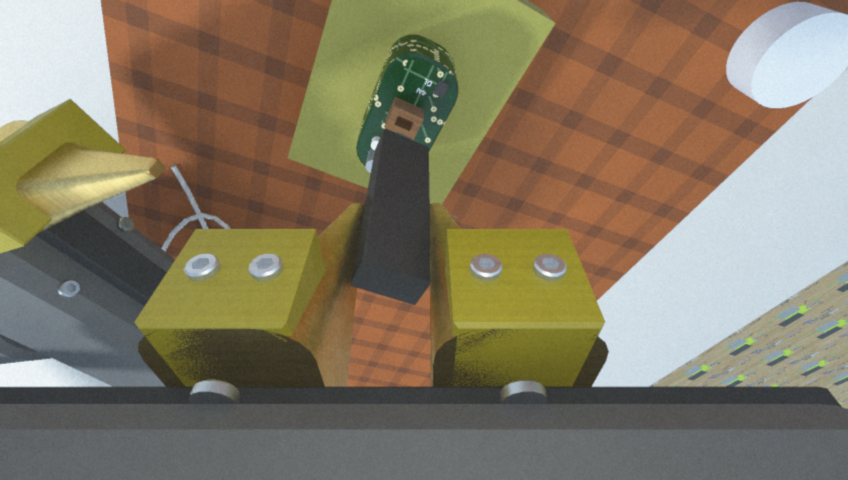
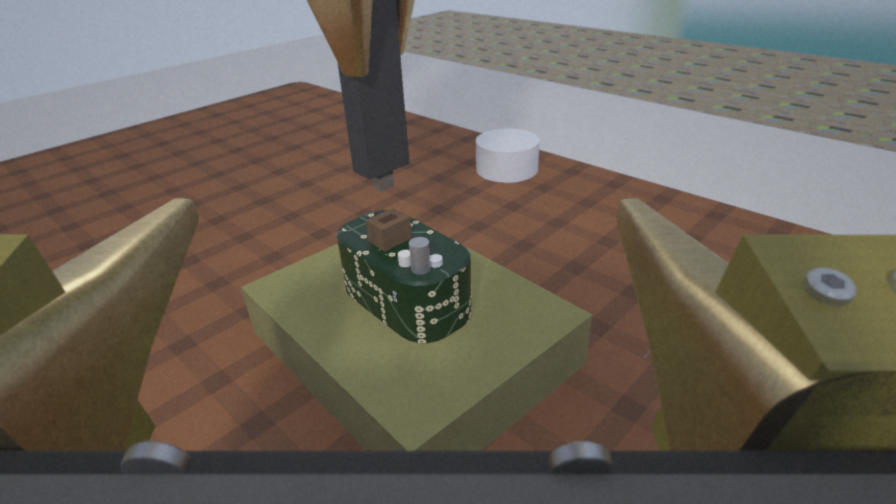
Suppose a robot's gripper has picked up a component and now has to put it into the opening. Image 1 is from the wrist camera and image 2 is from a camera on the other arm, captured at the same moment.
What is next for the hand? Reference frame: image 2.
It's lined up and straight, so guide it straight in.
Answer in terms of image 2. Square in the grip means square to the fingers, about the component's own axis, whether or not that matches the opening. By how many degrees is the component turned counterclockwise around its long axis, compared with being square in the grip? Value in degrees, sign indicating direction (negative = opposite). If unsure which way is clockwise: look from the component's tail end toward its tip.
-25
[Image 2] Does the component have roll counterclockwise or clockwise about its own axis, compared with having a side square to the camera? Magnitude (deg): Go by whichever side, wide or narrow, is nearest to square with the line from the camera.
34 degrees counterclockwise
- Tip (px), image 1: (402,138)
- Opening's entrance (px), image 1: (404,123)
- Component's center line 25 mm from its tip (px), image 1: (398,189)
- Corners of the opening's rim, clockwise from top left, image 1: (398,115), (414,122), (409,131), (394,124)
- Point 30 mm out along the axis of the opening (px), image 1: (400,178)
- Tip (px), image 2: (384,187)
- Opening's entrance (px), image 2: (387,218)
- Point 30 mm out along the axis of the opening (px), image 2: (375,111)
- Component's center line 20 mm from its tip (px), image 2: (375,113)
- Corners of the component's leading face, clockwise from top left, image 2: (373,188), (388,183), (394,186), (379,192)
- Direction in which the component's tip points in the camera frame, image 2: [0.05, 0.84, 0.54]
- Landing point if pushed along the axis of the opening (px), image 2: (387,218)
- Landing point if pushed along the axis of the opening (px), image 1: (403,123)
